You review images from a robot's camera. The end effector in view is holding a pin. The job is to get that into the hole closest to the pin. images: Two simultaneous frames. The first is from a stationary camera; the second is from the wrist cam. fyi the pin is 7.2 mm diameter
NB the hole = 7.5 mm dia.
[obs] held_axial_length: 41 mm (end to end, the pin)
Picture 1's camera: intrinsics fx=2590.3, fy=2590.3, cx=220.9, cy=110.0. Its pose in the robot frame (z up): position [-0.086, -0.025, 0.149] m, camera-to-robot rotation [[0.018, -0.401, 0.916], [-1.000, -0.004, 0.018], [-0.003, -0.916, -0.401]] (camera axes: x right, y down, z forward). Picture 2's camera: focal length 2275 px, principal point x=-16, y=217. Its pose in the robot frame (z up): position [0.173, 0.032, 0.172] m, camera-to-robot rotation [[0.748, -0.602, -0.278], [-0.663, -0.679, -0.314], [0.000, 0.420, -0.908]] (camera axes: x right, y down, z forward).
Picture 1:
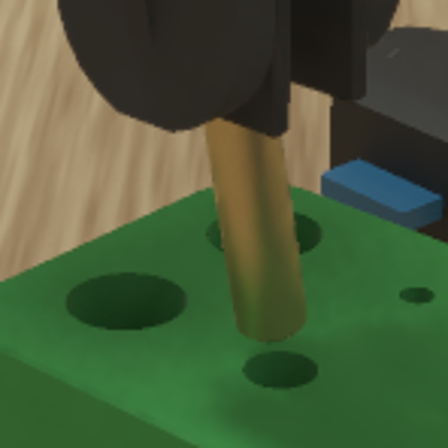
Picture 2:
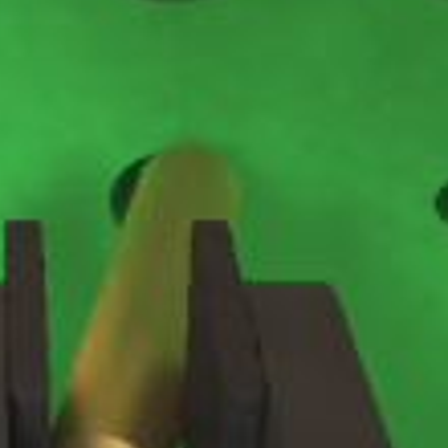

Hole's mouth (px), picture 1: x=280, y=369
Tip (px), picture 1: x=272, y=326
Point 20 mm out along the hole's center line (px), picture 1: x=281, y=186
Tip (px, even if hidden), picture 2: x=190, y=187
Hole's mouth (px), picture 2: x=162, y=201
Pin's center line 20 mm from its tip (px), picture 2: x=150, y=319
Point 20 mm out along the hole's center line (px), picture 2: x=184, y=330
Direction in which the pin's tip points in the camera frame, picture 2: [0.20, -0.42, 0.88]
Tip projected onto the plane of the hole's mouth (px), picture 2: x=186, y=168
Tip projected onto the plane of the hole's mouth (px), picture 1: x=272, y=355
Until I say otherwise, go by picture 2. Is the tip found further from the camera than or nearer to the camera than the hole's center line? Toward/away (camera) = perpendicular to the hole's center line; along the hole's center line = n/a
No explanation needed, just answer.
Nearer
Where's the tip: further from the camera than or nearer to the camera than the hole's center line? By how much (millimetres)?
2 mm nearer
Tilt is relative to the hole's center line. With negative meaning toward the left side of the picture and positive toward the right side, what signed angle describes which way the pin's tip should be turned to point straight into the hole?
-12°
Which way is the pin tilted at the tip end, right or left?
Right
